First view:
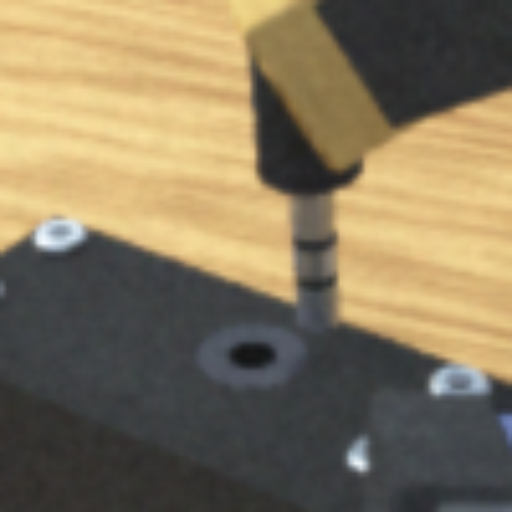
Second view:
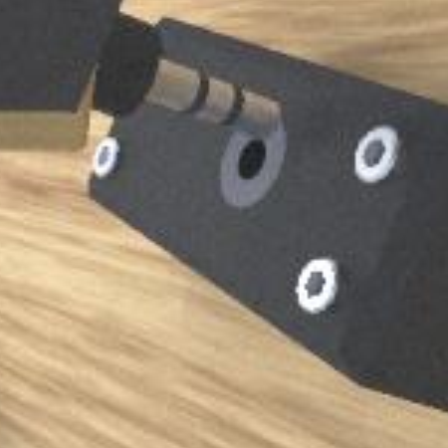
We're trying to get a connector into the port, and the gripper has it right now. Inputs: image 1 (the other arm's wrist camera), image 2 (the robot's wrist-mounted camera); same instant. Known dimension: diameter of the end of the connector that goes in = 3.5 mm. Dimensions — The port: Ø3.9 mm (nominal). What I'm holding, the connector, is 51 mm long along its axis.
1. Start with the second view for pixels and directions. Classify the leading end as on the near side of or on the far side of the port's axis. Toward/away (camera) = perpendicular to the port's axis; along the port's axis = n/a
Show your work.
The second view: leading end at (271, 122), port at (252, 159)
The first view: leading end at (318, 324), port at (252, 355)
Let g be the gap along the axis, d the offset away from the second view's camera, and s the offset downward in the second view
s ≈ -3.6 mm
In the second view it looks -0.3 mm out along the axis: 0.82 g + 0.57 d + 0.01 s = -0.3
In the first view it looks 5.3 mm across the axis (right is positive): -0.81 d - 0.58 s = 5.3
Solving: g = 2.4 mm, d = -4.0 mm
=> near side
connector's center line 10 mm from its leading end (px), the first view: (312, 214)
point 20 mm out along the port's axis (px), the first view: (245, 133)
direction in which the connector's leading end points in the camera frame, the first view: [0.09, 0.79, 0.61]
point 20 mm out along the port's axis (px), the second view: (63, 87)
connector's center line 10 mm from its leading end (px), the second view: (174, 86)
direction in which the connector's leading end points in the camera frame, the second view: [0.88, 0.28, 0.37]
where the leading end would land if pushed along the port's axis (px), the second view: (292, 131)
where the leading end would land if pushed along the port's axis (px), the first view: (319, 349)
